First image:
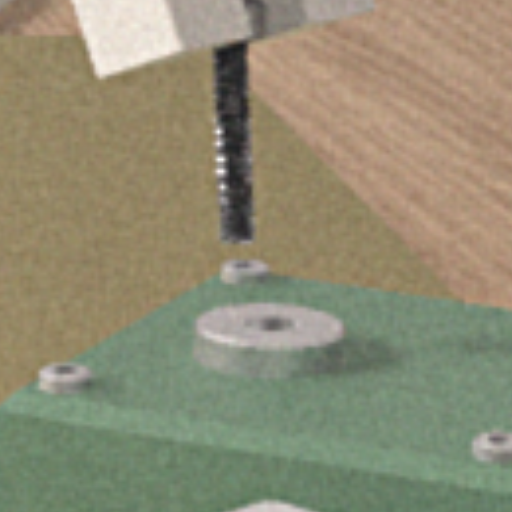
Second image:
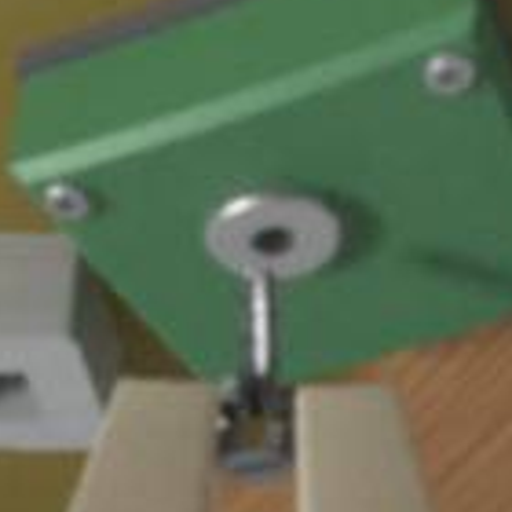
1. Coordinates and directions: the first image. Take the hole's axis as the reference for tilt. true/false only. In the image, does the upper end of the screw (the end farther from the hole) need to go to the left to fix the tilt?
false

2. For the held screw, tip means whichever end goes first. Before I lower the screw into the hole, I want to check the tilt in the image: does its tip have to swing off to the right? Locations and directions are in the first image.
No

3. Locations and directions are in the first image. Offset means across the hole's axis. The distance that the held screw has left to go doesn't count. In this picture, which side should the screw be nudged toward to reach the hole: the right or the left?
It should be nudged toward the right.

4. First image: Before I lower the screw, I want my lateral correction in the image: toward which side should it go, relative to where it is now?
The right.

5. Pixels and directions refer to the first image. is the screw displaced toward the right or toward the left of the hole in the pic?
toward the left

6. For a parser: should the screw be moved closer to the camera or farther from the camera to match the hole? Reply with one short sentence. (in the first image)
It should be moved closer to the camera.
